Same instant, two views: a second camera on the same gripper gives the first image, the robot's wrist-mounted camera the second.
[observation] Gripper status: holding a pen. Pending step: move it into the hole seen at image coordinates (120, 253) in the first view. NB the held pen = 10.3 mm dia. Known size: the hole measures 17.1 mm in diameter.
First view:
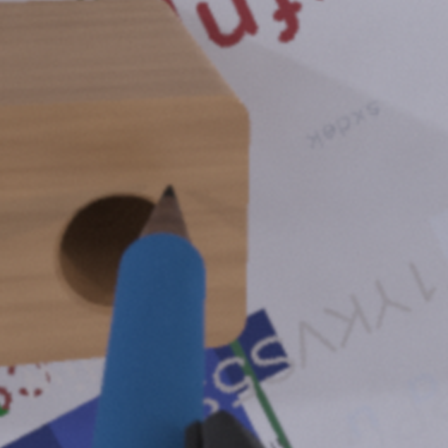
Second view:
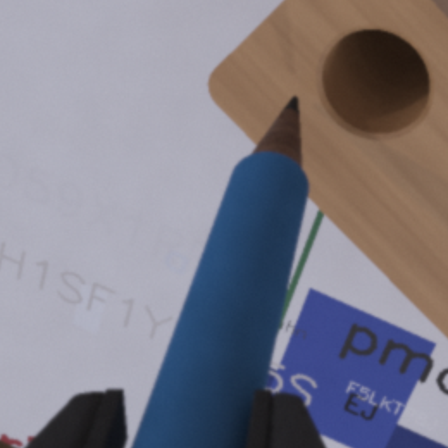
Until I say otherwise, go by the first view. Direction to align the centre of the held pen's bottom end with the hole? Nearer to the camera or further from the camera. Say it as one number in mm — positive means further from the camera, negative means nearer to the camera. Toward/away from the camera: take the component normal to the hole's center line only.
7
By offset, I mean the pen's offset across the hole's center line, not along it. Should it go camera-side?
No.
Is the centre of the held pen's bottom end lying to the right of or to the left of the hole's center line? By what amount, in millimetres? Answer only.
Right, 10 mm
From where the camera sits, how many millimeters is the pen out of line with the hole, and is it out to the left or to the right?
10 mm, to the right
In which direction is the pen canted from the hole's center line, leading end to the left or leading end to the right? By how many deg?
Right, 12°
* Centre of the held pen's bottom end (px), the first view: (169, 188)
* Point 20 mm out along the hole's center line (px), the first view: (141, 320)
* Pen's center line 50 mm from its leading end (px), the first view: (151, 397)
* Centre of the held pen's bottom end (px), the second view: (295, 98)
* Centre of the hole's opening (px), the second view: (374, 84)
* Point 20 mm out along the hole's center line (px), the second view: (338, 135)
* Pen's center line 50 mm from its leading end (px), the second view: (230, 319)
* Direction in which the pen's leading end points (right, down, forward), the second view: [0.02, -0.50, 0.86]
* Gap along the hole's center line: 2 mm
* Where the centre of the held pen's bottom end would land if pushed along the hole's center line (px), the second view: (300, 93)
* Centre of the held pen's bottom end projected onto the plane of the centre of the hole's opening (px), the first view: (166, 182)
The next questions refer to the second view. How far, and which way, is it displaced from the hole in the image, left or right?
12 mm left
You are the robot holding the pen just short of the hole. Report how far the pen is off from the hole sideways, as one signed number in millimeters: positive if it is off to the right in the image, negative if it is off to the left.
-12 mm
